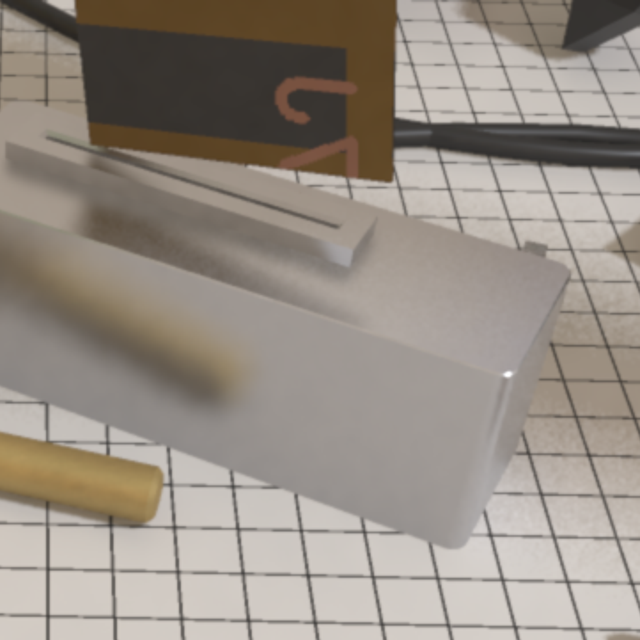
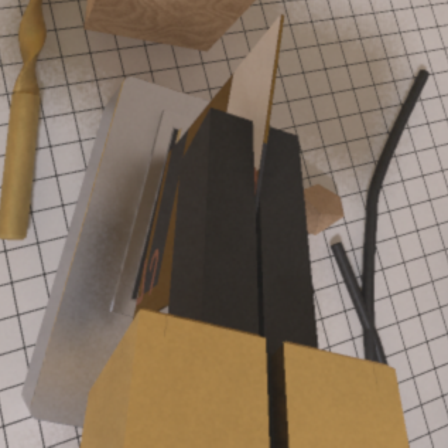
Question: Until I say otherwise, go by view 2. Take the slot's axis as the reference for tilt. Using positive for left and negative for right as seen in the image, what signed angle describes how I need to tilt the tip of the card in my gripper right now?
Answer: -2°
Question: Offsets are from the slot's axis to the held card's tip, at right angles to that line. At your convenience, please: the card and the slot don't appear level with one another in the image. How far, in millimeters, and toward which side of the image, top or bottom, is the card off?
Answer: Toward the bottom, 8.1 mm
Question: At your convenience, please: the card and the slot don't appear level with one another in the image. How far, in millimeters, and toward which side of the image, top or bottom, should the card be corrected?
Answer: Toward the top, 8.1 mm
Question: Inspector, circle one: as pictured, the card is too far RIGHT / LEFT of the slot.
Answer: Left
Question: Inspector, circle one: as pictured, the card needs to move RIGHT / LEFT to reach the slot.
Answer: Right
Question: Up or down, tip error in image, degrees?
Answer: Down 10°
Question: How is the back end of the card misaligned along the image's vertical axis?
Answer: Tilted up
